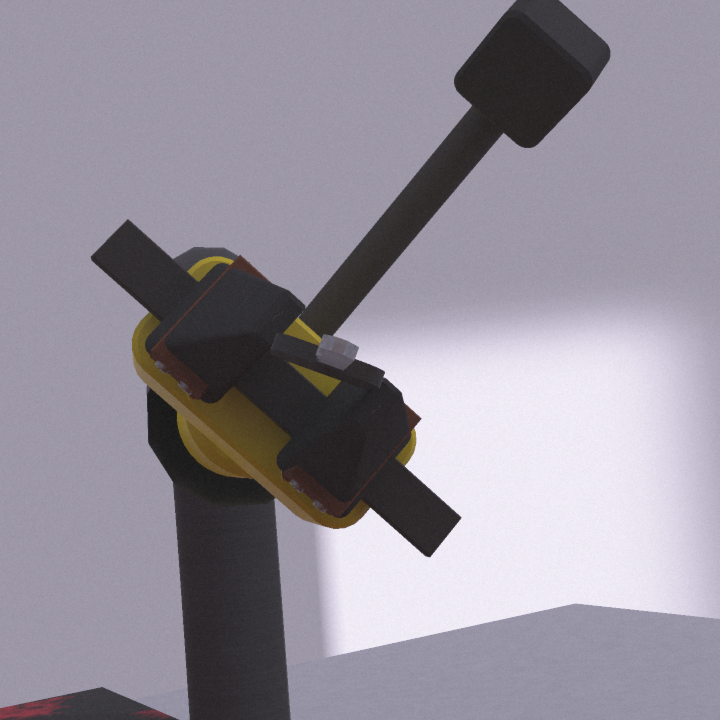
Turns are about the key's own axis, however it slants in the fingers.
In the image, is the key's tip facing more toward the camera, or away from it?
Toward

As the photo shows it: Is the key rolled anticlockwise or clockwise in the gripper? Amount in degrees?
Anticlockwise, 22°

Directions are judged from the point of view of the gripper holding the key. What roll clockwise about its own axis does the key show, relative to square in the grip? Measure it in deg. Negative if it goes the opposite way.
+22
